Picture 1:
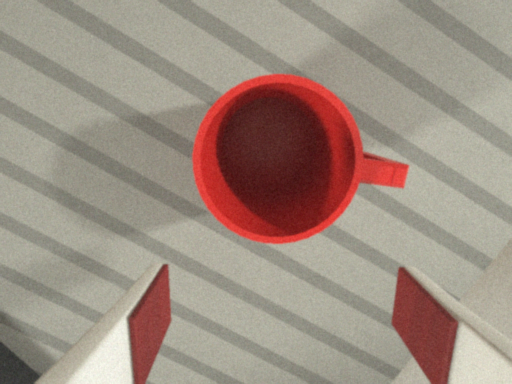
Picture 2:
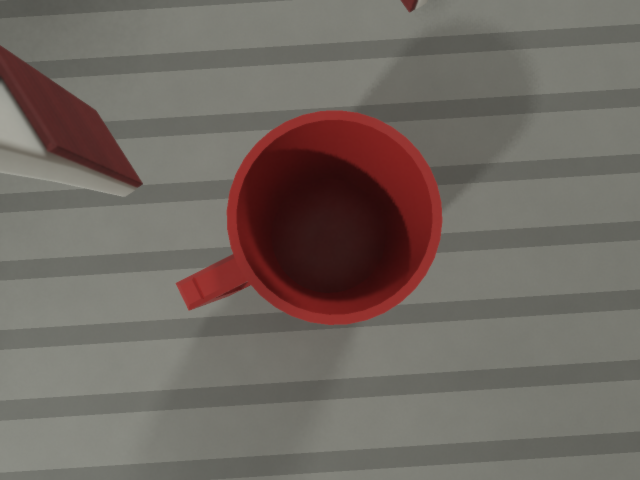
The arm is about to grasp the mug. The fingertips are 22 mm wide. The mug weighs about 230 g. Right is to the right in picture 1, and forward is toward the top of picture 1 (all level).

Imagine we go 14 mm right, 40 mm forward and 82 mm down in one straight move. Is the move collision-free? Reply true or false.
false
